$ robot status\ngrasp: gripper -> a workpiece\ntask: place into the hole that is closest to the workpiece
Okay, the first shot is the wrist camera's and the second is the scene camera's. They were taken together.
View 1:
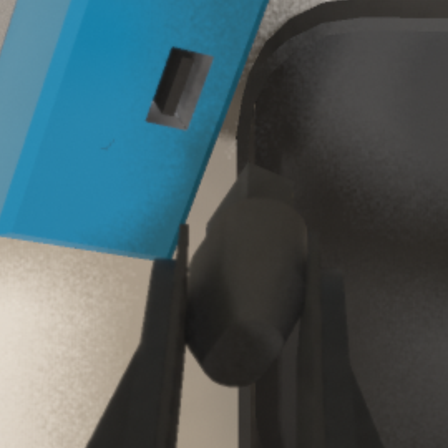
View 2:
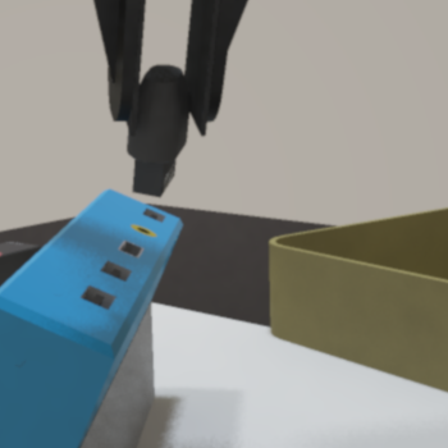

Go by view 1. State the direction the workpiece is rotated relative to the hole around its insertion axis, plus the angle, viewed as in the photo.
clockwise, 5°
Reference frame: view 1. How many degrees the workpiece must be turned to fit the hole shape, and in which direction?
5° counterclockwise
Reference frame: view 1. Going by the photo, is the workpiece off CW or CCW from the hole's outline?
It's off 5° CW.
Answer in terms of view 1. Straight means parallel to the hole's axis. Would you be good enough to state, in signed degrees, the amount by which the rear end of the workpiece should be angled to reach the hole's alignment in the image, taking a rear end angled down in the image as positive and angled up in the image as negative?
-11°
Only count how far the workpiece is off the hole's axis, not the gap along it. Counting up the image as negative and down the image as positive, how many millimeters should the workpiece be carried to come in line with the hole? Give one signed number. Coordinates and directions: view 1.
-3 mm
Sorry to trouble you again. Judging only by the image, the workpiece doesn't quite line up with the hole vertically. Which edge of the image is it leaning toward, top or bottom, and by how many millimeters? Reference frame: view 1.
Bottom, 3 mm
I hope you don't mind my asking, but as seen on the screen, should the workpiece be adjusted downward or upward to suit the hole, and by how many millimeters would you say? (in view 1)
Upward, 3 mm
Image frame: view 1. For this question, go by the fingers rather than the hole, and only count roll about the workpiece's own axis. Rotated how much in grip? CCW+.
-25°
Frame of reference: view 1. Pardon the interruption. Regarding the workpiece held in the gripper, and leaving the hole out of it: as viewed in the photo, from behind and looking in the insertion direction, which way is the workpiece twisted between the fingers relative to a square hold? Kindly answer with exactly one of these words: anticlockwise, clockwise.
clockwise
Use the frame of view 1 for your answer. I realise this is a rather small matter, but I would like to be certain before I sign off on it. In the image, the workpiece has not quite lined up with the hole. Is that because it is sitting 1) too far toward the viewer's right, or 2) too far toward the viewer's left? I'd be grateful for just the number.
1
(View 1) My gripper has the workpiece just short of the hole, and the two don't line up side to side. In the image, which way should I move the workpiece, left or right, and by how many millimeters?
Left, 1 mm
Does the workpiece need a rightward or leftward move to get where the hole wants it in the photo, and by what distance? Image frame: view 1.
Leftward, 1 mm
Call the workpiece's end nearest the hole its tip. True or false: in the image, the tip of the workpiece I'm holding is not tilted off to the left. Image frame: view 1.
True
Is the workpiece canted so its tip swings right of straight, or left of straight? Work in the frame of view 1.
Right
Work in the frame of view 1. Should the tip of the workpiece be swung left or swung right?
It should be swung left.
